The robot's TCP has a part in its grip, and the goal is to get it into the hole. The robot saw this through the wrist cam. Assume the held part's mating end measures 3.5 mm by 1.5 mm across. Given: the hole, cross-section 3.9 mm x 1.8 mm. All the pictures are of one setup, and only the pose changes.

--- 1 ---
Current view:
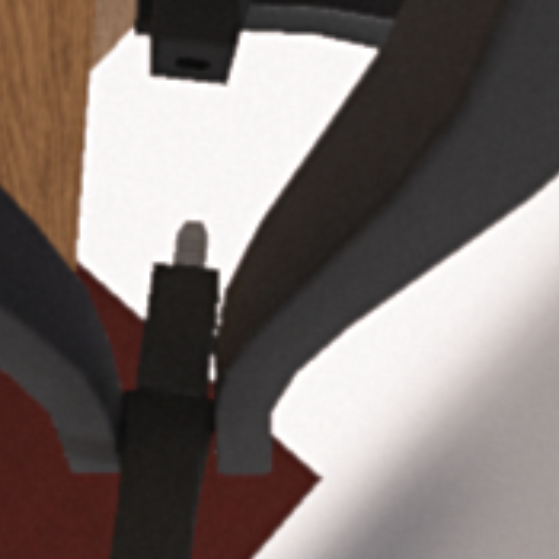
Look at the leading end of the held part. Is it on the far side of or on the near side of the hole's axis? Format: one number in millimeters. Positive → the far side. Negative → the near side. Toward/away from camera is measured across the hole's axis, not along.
-0.9

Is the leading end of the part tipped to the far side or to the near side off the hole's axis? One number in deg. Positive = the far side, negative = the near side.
-9

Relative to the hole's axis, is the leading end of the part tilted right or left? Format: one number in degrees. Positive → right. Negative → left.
7

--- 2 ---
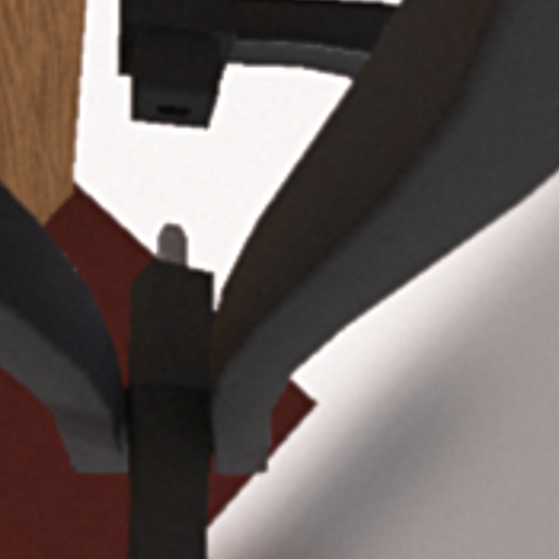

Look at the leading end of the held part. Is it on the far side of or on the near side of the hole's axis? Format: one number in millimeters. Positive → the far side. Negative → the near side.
-1.1

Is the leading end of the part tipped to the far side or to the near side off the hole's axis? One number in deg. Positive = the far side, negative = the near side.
0

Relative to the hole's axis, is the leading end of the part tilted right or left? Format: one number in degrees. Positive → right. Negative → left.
0

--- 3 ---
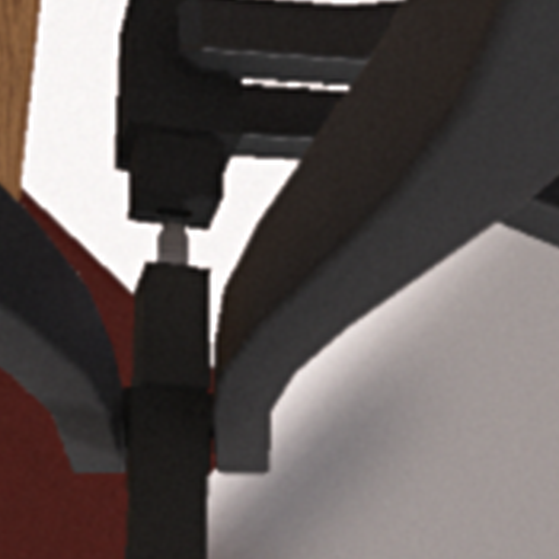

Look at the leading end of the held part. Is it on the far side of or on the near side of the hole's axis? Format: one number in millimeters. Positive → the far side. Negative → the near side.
0.1

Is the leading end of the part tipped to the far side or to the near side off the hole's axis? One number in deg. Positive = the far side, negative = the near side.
0

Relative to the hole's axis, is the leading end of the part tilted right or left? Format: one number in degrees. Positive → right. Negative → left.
0

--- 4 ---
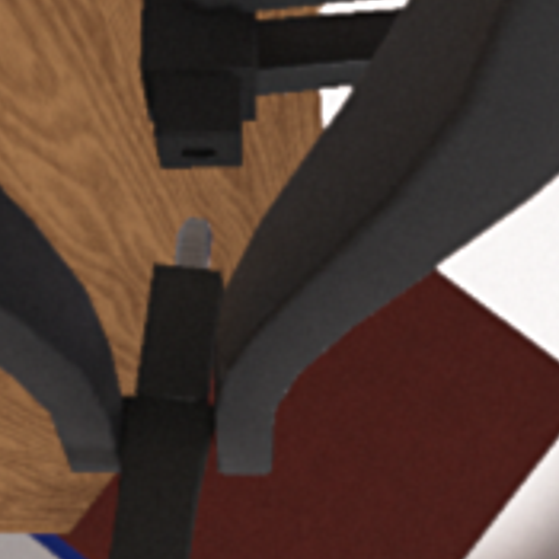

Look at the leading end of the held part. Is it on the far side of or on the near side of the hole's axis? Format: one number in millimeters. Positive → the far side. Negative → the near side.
-3.0

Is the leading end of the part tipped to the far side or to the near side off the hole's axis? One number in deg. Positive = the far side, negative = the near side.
-9

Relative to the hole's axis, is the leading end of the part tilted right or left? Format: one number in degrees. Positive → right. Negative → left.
7

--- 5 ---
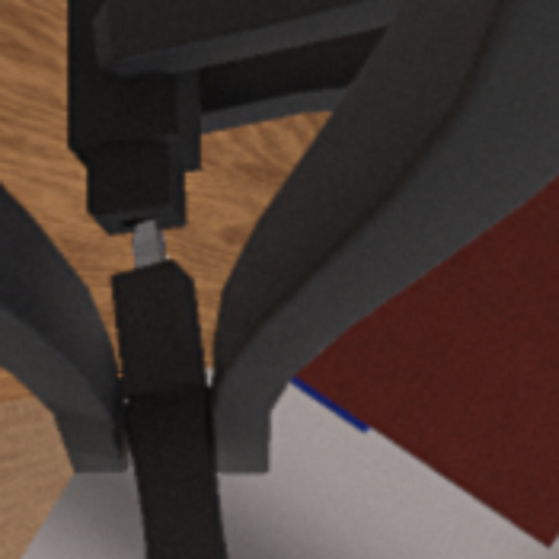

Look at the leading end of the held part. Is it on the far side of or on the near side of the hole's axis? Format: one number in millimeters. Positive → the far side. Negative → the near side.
-3.8

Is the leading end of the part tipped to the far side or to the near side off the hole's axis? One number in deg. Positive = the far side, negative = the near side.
6

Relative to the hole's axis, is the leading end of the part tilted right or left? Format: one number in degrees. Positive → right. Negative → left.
-5

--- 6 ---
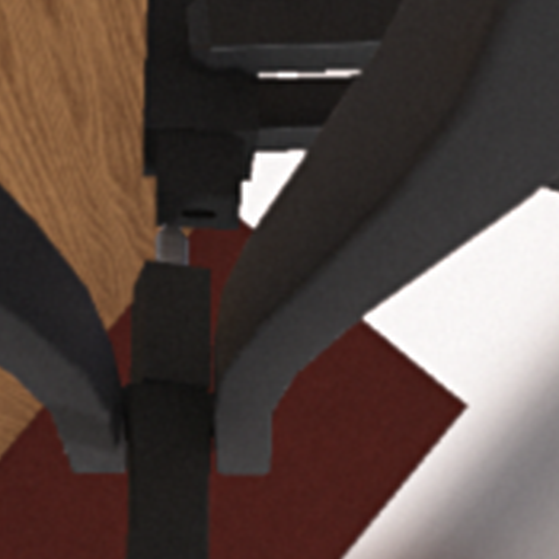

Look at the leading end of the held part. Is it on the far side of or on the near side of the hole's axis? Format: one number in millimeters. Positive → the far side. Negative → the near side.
1.0

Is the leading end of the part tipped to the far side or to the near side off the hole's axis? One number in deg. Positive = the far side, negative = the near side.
2

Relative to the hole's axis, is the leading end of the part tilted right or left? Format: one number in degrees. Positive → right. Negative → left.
0

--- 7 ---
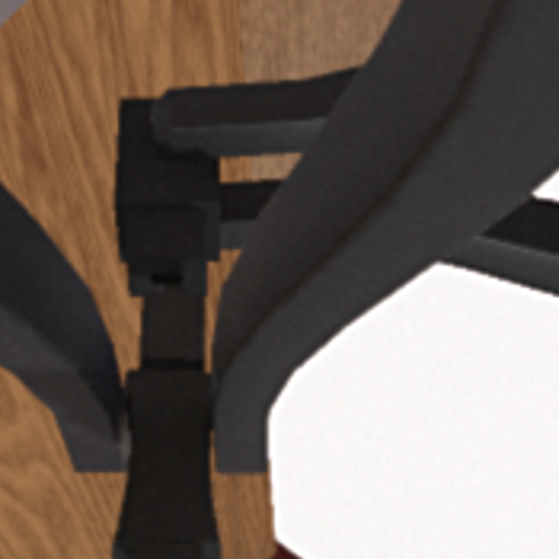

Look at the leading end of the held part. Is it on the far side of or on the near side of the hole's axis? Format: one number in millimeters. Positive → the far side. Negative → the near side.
0.8

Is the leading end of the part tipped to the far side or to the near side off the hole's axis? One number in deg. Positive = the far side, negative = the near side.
18

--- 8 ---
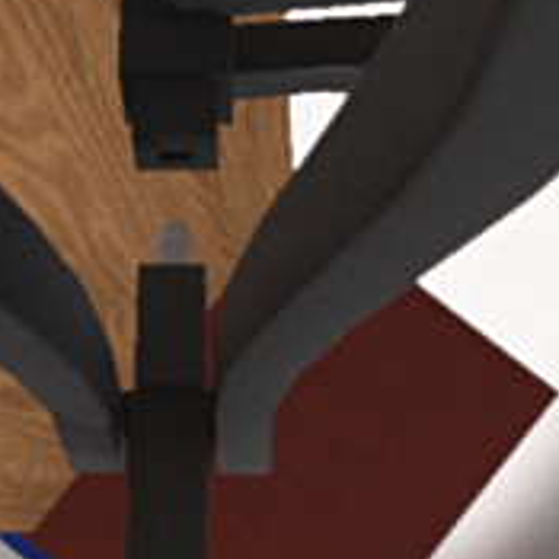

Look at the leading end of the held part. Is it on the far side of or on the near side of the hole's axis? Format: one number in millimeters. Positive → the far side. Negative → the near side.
0.0

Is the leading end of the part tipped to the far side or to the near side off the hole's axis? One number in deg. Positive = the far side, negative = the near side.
0

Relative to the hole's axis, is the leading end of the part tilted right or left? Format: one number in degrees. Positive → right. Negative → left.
0
